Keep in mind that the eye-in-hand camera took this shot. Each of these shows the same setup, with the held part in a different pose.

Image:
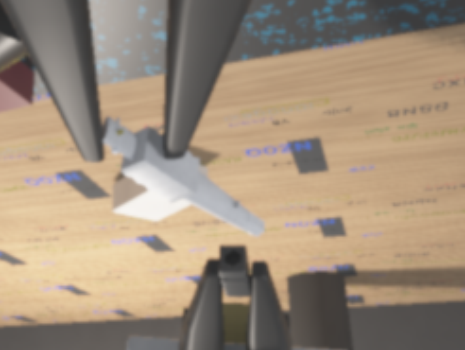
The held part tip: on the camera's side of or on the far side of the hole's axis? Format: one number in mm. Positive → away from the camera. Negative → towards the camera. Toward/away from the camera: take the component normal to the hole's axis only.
-2.0

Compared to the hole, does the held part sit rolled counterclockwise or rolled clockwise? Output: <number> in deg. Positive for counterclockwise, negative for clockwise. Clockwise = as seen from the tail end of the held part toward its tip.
-0.3
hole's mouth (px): [232, 257]
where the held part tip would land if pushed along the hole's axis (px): [262, 259]
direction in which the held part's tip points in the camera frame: [0.70, 0.46, 0.55]

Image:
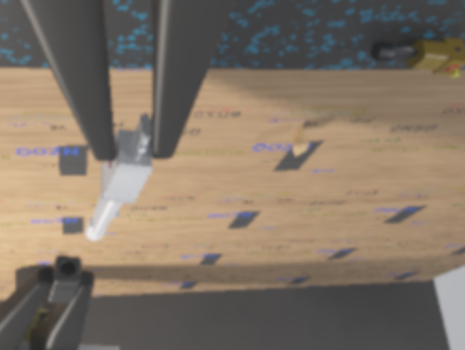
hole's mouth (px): [68, 268]
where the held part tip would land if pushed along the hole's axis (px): [79, 269]
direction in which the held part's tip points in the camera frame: [-0.26, 0.53, 0.81]

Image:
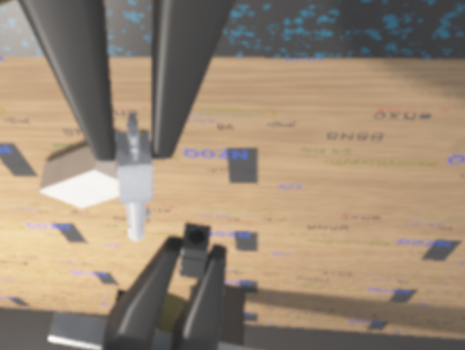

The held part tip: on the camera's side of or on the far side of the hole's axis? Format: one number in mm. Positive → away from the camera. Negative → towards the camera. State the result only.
-2.8
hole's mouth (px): [196, 236]
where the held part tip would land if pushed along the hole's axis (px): [136, 239]
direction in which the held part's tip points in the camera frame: [0.01, 0.54, 0.84]

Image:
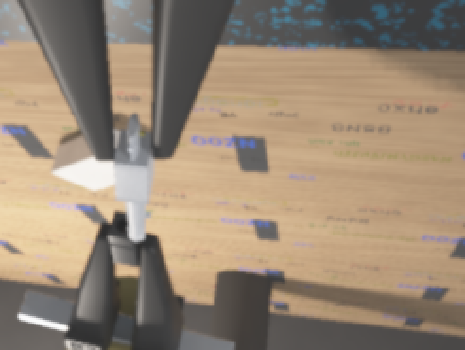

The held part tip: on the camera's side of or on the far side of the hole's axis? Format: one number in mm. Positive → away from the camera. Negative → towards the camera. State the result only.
-6.0
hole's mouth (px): [123, 224]
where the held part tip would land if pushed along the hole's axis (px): [137, 239]
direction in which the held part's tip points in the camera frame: [0.01, 0.54, 0.84]

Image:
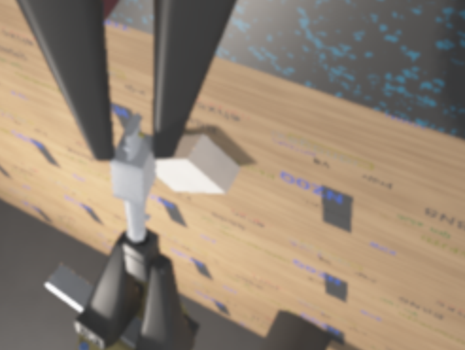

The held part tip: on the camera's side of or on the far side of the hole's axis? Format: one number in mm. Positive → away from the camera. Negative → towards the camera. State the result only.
-3.6
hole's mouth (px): [141, 238]
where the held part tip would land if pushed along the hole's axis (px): [138, 249]
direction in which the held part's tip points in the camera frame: [0.01, 0.54, 0.84]

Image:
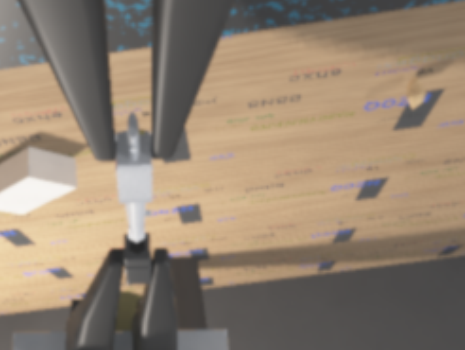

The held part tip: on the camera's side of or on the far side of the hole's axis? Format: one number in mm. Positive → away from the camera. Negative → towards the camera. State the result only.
0.0
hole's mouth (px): [137, 246]
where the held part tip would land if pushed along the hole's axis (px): [137, 246]
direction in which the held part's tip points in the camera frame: [0.01, 0.54, 0.84]

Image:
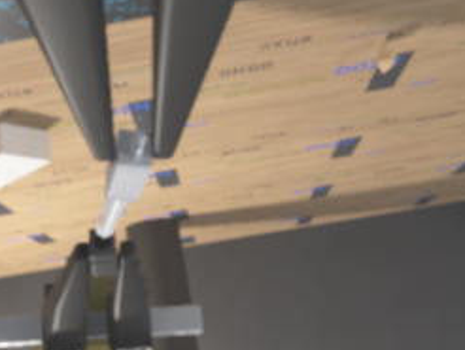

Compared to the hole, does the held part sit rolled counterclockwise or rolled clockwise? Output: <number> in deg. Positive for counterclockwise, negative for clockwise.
-5.5
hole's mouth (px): [102, 241]
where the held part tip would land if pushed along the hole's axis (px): [105, 240]
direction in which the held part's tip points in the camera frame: [-0.20, 0.51, 0.84]

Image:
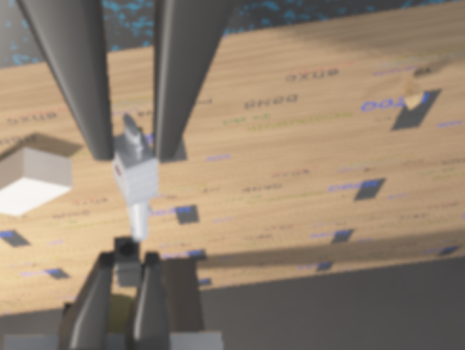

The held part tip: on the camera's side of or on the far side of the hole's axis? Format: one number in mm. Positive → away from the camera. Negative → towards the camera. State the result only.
+1.7

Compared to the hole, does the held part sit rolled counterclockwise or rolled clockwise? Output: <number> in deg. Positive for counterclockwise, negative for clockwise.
+21.3
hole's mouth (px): [127, 248]
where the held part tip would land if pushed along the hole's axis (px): [139, 243]
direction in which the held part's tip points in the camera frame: [0.03, 0.54, 0.84]
